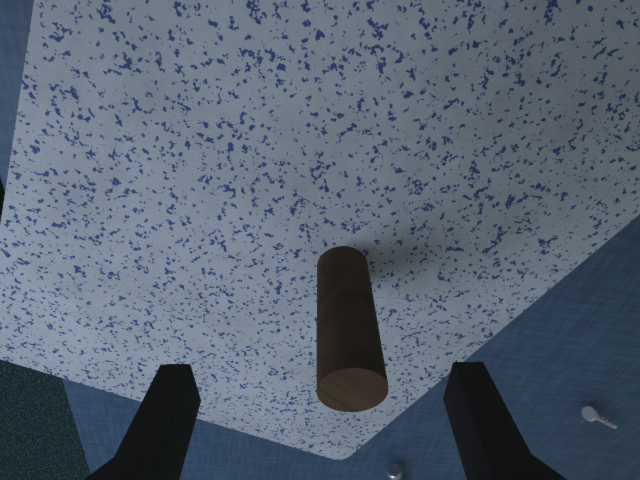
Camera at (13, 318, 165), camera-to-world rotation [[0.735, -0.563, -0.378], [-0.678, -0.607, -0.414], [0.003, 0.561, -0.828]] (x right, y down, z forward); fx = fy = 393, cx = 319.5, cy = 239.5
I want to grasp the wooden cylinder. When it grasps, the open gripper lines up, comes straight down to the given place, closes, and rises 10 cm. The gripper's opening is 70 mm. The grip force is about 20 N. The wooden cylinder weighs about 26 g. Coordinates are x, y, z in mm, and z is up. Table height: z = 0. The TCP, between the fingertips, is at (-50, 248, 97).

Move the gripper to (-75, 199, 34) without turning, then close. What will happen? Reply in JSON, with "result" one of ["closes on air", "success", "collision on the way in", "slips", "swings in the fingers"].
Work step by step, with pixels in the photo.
Open fingertips: (279, 339) and (423, 338)
Their height above the table: 34 mm
Way in: clear.
The fingers overlap it by 42 mm from their tips.
They meet a corner or a slope.
That's too steep for friction to hold.
Answer: {"result": "slips"}

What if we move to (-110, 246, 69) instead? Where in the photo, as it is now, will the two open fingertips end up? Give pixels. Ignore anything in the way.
(125, 389) and (302, 388)

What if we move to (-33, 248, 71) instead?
(251, 288) and (471, 287)

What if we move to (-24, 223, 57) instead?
(323, 290) and (515, 288)

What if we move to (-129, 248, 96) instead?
(60, 474) and (256, 472)

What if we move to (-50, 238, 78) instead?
(236, 348) and (449, 346)
